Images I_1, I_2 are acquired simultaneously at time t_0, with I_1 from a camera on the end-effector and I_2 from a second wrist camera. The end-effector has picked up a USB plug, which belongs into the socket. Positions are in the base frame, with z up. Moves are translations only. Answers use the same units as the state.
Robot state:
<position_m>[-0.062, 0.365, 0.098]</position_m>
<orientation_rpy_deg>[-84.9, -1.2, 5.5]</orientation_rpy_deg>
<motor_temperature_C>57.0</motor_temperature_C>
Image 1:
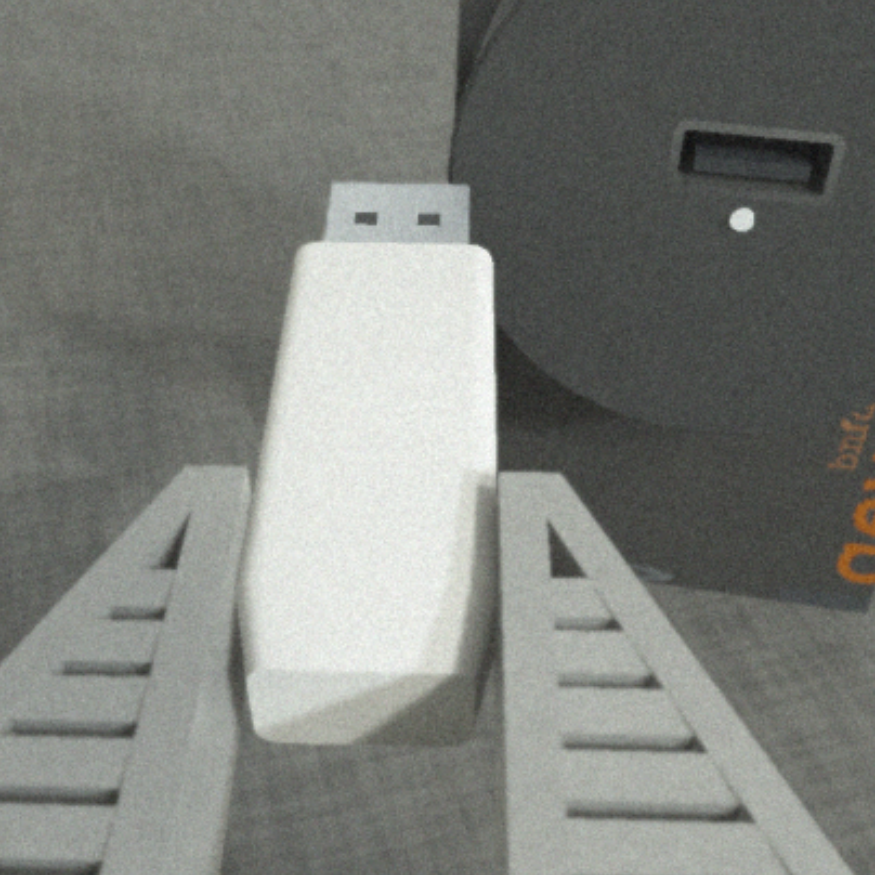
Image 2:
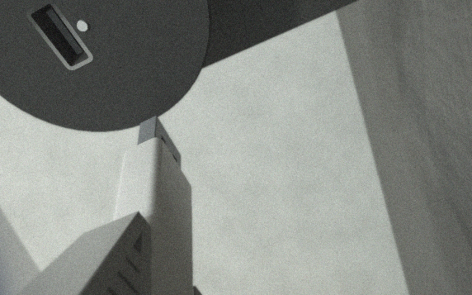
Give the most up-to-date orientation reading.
[-84.9, -1.2, 5.5]
